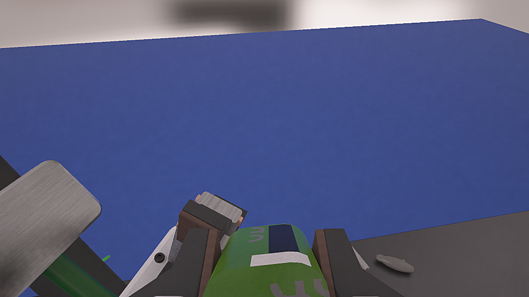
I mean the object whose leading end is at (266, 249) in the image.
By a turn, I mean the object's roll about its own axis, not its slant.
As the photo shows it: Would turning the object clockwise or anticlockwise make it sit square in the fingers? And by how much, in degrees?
Clockwise, 7°
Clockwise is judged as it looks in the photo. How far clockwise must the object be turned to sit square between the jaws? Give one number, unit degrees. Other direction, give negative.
7
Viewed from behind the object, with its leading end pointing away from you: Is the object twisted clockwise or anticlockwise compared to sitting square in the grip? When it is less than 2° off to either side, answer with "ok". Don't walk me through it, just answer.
Anticlockwise
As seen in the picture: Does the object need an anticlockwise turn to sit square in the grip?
No
